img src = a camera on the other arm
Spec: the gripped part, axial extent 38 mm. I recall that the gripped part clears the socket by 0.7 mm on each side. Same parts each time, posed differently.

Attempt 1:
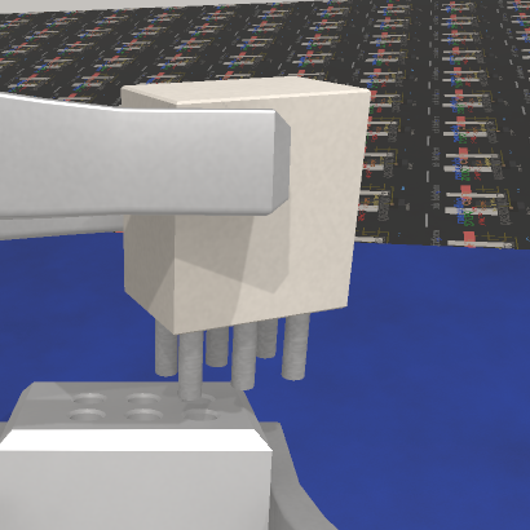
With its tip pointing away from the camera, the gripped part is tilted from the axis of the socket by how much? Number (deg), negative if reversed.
11

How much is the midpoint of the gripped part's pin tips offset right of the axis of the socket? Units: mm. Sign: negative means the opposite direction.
12
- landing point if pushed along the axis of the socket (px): (228, 406)

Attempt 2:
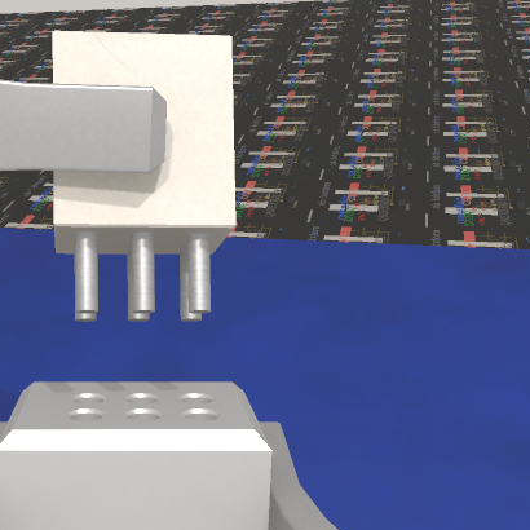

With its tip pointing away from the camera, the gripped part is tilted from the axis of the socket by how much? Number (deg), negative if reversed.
-19

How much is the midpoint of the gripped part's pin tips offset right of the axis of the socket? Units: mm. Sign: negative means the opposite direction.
0

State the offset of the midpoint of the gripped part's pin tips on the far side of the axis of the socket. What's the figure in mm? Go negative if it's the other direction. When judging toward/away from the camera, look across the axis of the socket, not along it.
5

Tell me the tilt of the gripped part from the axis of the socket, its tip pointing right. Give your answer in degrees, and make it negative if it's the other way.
1
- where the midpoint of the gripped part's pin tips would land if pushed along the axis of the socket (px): (140, 395)

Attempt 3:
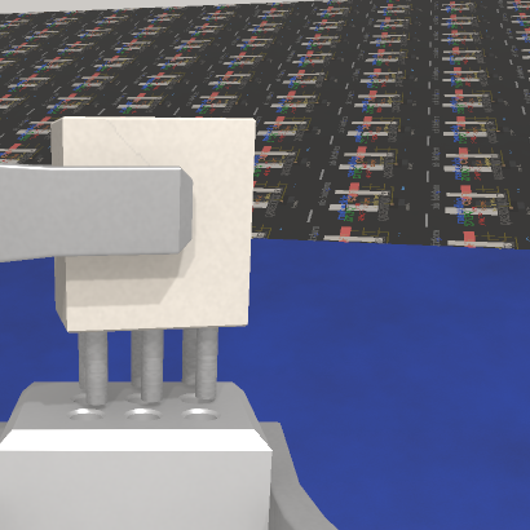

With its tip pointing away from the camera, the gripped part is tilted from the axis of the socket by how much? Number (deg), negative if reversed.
0

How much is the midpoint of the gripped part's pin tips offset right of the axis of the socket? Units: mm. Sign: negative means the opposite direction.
0

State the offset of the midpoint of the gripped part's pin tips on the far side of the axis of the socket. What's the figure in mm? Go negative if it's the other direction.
5

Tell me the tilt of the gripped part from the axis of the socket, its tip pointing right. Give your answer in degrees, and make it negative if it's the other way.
0
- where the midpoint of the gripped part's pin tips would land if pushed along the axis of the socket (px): (146, 397)

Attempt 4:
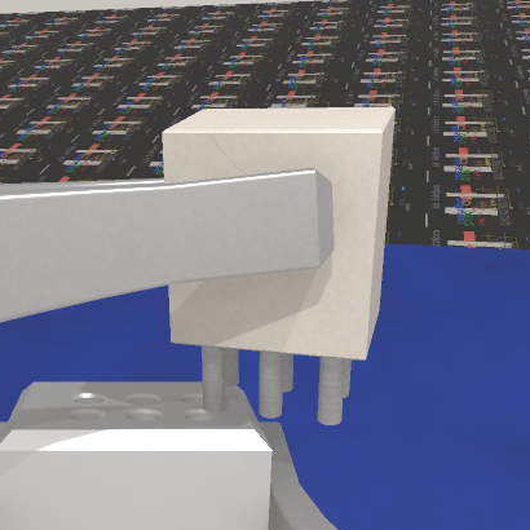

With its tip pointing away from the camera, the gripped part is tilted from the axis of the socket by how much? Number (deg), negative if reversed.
11

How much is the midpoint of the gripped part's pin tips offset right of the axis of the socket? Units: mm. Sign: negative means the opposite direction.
19

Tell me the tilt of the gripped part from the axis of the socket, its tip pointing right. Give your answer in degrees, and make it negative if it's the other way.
2
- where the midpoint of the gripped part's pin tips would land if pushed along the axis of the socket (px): (275, 408)

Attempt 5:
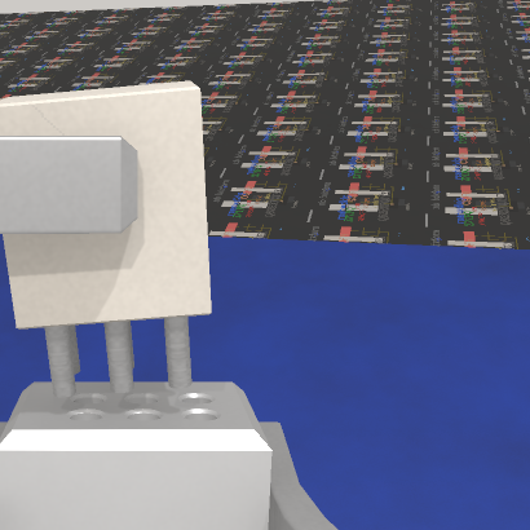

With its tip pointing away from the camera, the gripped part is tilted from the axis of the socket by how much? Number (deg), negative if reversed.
7

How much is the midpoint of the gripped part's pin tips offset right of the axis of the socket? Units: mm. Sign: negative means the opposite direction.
-3

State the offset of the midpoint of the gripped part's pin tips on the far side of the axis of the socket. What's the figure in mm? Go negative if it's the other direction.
0

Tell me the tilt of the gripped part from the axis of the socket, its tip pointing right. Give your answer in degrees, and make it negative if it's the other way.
5
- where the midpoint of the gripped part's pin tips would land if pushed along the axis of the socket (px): (123, 406)

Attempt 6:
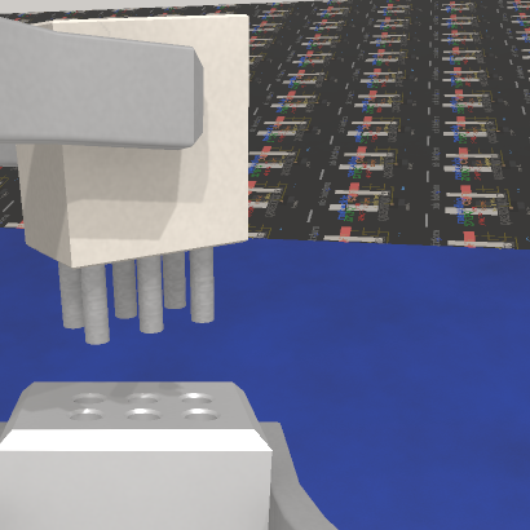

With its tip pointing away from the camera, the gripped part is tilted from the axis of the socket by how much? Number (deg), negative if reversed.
6

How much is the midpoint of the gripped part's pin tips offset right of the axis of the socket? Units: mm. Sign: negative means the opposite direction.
-1

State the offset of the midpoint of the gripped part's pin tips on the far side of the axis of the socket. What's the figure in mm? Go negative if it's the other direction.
0

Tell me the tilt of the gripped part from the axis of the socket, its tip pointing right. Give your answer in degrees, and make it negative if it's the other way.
3
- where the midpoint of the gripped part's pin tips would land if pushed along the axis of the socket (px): (138, 406)

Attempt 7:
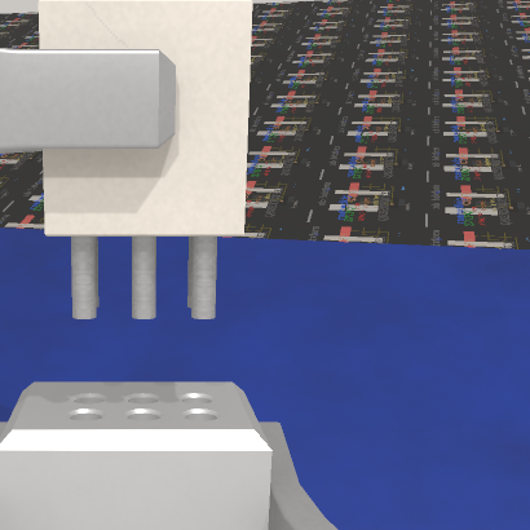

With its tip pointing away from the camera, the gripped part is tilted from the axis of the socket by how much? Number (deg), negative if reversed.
0

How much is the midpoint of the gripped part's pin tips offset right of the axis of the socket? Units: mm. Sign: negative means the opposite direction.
0

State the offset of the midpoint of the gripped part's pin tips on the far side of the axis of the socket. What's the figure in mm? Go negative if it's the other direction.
0

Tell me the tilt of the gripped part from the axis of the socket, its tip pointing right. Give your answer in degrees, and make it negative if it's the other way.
0
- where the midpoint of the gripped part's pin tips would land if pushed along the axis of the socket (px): (143, 406)

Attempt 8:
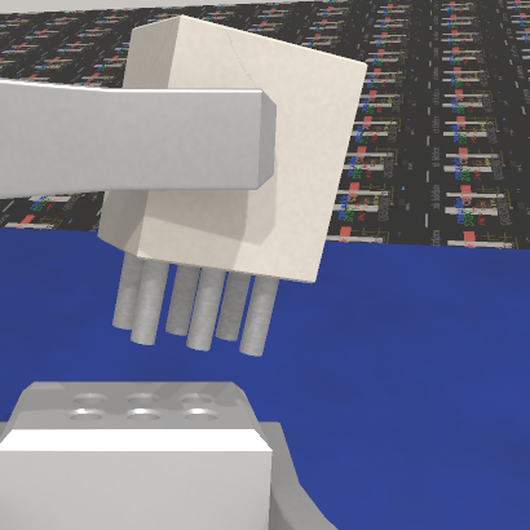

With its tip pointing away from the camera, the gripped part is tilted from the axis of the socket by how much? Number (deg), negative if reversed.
0

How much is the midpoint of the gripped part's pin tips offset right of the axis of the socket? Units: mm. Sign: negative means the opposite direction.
6

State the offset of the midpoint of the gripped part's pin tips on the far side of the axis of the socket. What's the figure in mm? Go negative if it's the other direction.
-2

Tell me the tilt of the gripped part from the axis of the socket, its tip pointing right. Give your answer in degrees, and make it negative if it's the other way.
-10
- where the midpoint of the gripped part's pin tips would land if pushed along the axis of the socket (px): (185, 410)
